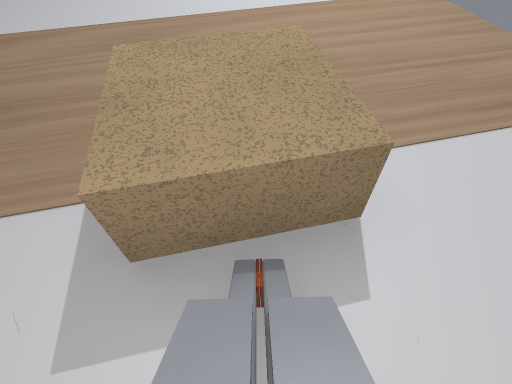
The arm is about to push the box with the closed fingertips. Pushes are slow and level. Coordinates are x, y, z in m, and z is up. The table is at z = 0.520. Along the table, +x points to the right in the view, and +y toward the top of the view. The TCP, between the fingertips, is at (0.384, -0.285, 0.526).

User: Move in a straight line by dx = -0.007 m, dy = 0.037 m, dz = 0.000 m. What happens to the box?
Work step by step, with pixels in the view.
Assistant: The push goes from (259, 267) to (246, 204).
In the view, it goes mostly up.
The center of mass is at (228, 124). Projected to the push's height, it's at (231, 151).
The push's line passes through the center of mass.
Pushing up, through the center of mass, slides it with almost no turn.
Answer: It slides along with almost no turn.

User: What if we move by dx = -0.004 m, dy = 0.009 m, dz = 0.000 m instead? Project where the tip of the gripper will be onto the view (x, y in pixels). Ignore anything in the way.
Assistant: (250, 251)

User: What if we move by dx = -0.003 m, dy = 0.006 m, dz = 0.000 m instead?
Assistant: (253, 256)
